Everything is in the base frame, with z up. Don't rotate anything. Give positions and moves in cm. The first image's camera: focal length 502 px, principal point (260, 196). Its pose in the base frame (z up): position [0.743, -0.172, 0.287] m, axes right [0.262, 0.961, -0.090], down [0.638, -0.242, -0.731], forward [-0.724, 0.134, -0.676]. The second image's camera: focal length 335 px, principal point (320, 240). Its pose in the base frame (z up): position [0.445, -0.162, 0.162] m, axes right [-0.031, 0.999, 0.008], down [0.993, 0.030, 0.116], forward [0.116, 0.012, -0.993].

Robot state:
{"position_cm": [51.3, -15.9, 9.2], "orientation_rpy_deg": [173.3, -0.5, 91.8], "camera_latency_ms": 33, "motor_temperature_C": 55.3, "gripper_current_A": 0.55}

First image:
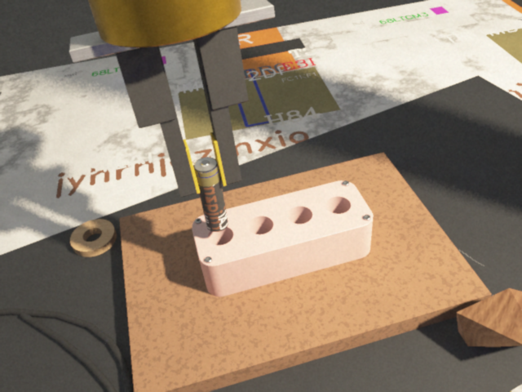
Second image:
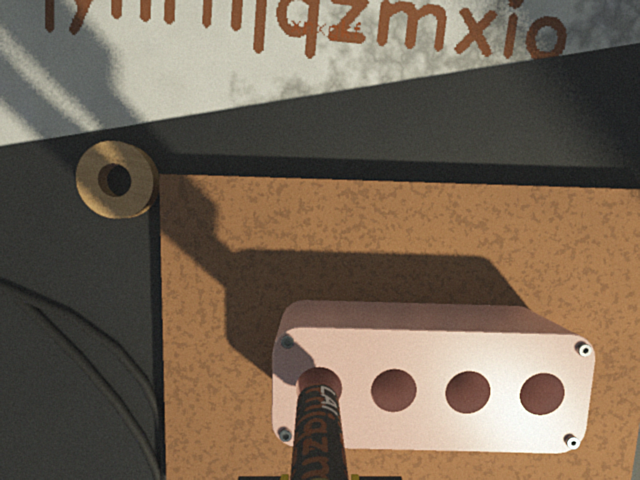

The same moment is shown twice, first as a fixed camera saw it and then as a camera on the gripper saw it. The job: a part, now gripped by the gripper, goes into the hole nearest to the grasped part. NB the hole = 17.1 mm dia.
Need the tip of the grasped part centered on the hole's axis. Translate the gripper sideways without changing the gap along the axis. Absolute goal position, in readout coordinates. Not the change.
[51.4, -15.9, 9.2]
